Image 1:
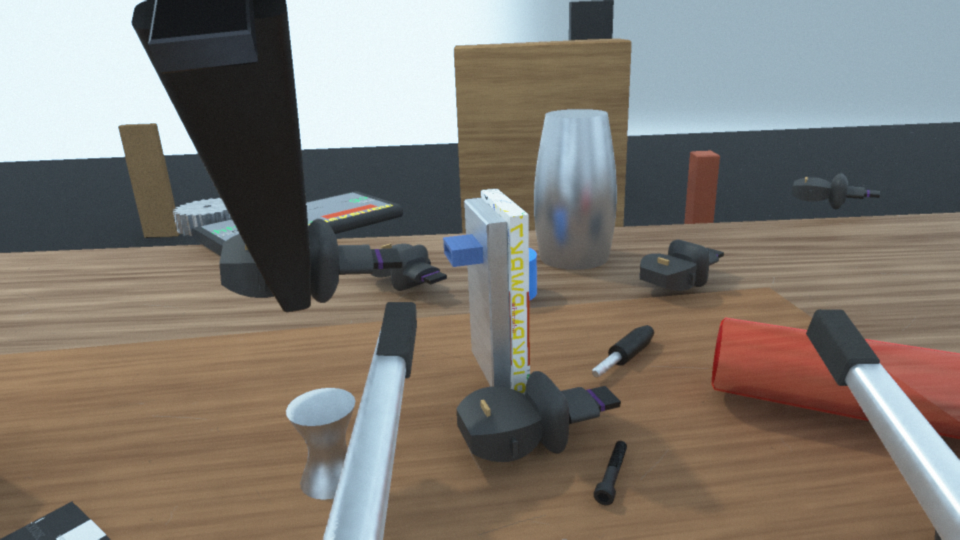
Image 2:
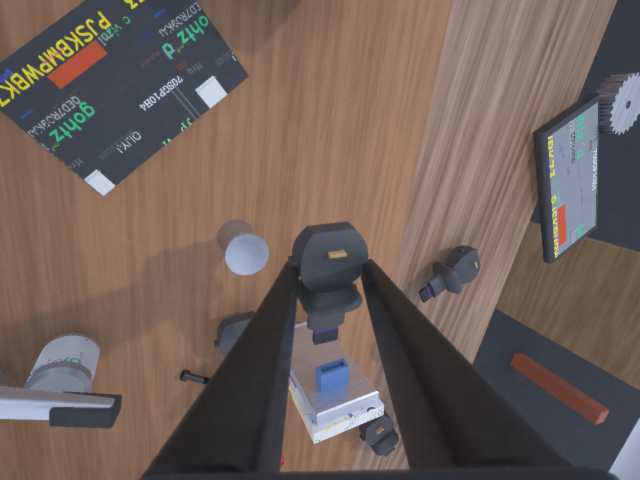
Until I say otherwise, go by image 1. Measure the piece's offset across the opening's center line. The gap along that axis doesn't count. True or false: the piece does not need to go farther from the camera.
False
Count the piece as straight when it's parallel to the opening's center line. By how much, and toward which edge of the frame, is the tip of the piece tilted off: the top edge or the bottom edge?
5° toward the bottom edge
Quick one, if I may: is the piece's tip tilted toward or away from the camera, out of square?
Away
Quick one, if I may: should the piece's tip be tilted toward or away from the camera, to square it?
Toward
